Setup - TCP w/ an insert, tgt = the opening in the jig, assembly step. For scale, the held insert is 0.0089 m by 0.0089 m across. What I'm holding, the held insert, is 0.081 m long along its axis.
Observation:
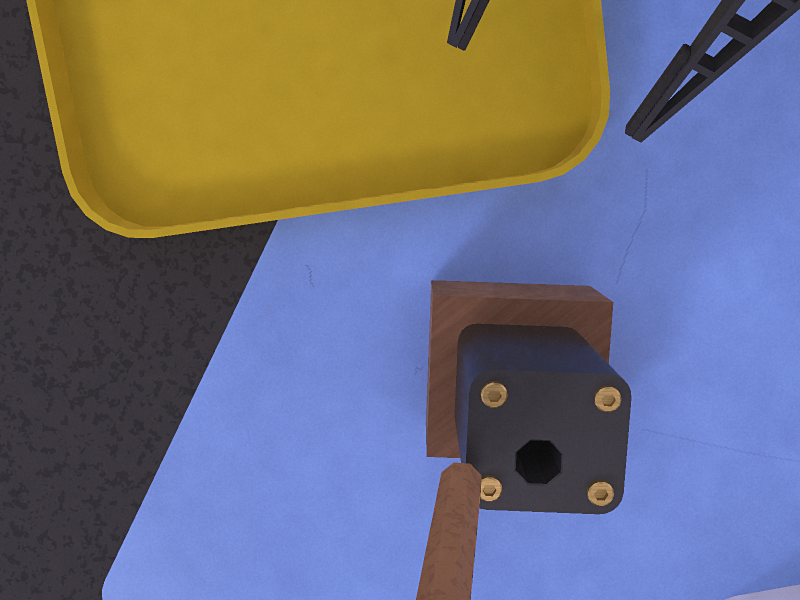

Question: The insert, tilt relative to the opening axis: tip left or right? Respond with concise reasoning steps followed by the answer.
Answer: Tip at (461, 481)
30 mm back along its center line: (450, 556)
If it were straight, that would be at (469, 543)
The difference has a component of 22.3 px left
At about 5.39 px/mm, that's 22.3 / 5.39 = 4.1 mm
Its back end leans asin(4.1 / 30) = 8° that way, so its tip points right
=> Right
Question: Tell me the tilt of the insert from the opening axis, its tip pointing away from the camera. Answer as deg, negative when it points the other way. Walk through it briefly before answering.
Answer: Tip at (461, 481)
30 mm back along its center line: (450, 556)
If it were straight, that would be at (469, 543)
The difference has a component of 8.9 px away from the camera
At about 5.08 px/mm, that's 8.9 / 5.08 = 1.8 mm
Its back end leans asin(1.8 / 30) = 3° that way, so its tip points towards the camera
=> -3
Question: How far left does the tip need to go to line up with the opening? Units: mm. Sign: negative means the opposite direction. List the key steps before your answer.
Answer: Tip at (461, 481), opening at (538, 462)
Gap along the axis ≈ 5.6 mm
Pushed straight in, it lands at (459, 471)
Its miss has a component of 78.6 px left
Scale that way ≈ 4.41 px/mm
Offset = 78.6 / 4.41 = 17.8 mm
=> -17.8
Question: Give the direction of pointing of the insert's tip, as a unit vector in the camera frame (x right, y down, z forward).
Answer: [0.14, -0.25, 0.96]
